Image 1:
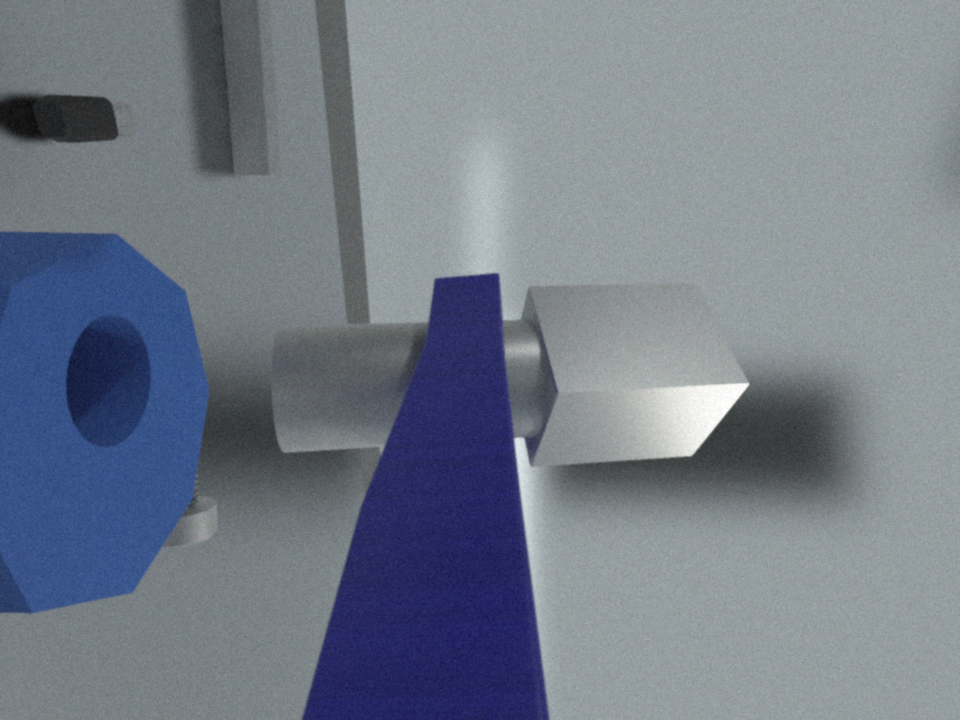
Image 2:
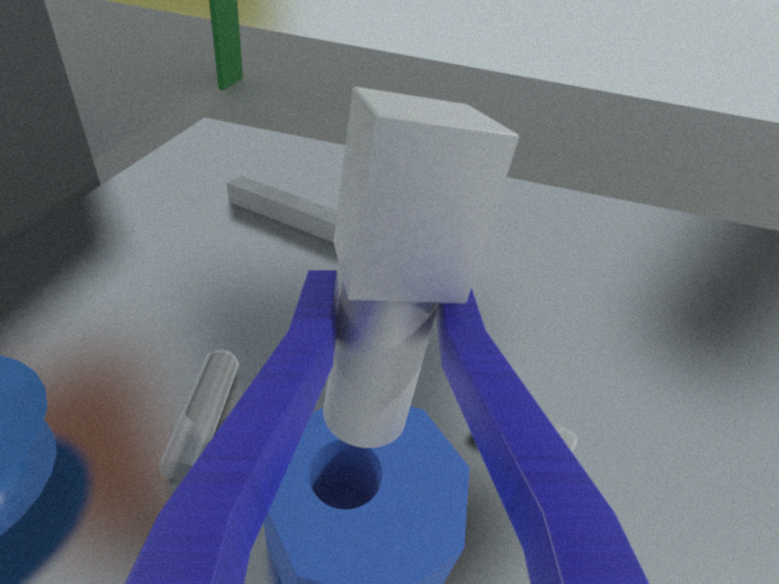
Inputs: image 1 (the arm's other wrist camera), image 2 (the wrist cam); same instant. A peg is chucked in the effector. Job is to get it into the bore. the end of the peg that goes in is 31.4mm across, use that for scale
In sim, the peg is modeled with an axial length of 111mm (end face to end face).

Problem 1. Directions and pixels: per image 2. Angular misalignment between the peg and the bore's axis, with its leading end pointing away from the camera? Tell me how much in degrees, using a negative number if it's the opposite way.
-9
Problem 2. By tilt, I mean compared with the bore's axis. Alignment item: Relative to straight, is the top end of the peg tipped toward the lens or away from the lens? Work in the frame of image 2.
The top end is tipped 9° away from the lens.
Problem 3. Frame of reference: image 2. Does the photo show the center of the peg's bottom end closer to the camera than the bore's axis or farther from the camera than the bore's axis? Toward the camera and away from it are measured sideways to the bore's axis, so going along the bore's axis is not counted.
farther
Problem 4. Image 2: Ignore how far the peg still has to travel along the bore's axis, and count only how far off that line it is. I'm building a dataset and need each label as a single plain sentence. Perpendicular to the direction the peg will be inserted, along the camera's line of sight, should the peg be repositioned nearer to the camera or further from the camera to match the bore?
It should be repositioned nearer to the camera.
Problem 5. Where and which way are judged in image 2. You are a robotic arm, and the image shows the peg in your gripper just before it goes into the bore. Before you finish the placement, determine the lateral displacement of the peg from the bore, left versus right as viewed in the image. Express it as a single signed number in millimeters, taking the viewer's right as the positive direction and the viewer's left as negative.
+4.2 mm
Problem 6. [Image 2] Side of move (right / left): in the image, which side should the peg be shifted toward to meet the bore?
Left
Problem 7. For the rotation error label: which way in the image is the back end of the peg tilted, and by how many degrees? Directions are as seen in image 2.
Right, 2°
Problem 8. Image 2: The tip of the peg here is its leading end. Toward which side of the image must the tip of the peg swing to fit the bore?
Right
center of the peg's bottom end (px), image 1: (284, 388)
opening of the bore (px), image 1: (113, 380)
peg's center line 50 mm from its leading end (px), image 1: (481, 380)
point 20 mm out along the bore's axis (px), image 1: (197, 382)
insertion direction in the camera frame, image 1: [-1.00, -0.02, -0.01]
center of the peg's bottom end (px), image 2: (364, 413)
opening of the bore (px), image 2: (345, 472)
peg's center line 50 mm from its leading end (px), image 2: (387, 305)
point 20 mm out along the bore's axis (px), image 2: (349, 447)
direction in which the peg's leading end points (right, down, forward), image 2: [-0.17, 0.84, 0.51]
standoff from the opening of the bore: 39.2 mm
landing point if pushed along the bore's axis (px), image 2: (356, 466)
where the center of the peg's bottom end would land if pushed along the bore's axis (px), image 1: (125, 386)
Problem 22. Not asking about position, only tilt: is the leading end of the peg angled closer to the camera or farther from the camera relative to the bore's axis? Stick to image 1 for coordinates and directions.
closer
